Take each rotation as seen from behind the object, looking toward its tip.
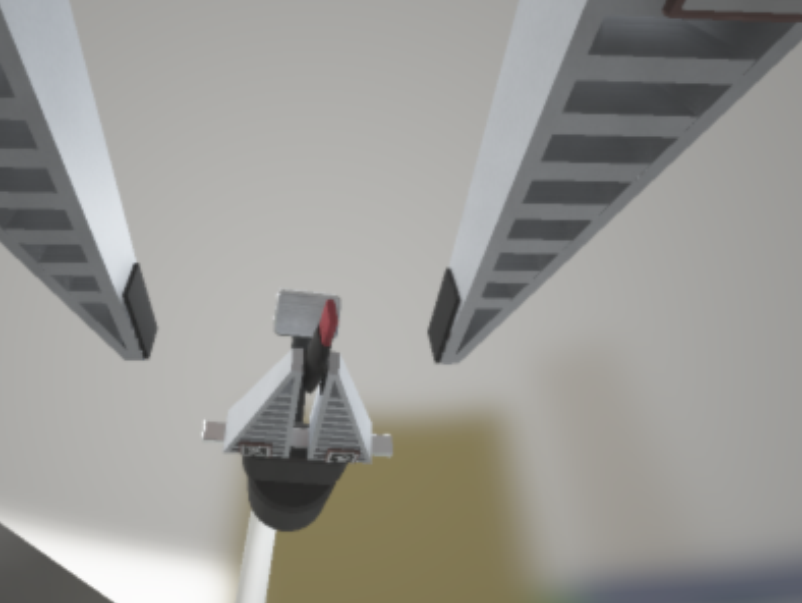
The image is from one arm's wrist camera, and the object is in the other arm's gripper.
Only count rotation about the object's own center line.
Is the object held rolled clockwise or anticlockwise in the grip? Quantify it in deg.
clockwise, 9.9°
